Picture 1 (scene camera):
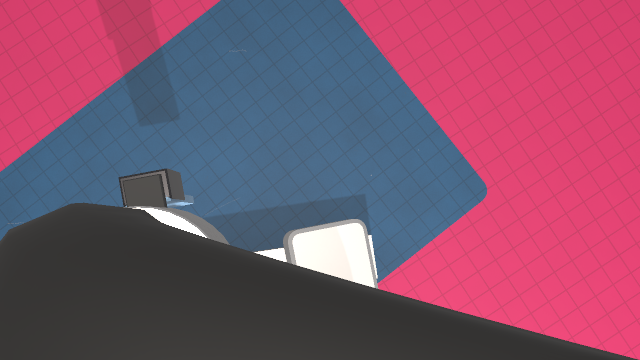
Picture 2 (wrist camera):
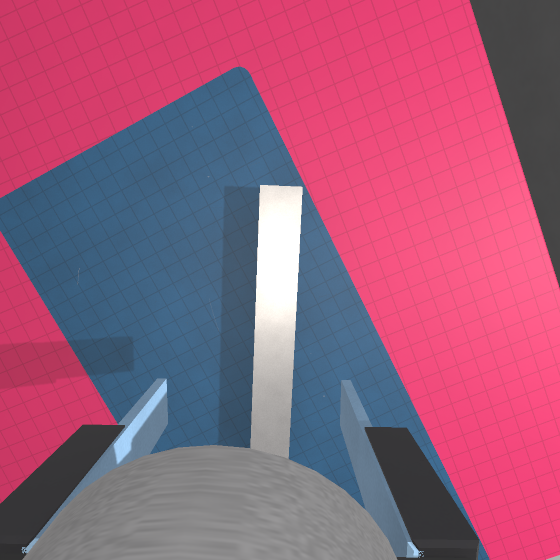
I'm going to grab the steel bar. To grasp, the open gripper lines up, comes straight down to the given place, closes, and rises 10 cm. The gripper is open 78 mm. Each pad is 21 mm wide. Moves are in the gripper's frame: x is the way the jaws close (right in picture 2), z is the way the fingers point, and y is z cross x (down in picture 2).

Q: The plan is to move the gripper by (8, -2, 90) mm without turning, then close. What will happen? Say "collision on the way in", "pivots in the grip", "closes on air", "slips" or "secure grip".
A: secure grip

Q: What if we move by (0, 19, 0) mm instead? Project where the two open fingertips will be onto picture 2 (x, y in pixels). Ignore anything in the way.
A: (169, 440) and (339, 441)

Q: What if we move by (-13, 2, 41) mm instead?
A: (167, 369) and (304, 370)

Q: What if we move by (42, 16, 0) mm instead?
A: (260, 434) and (430, 435)

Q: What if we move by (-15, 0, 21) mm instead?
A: (151, 381) and (303, 382)
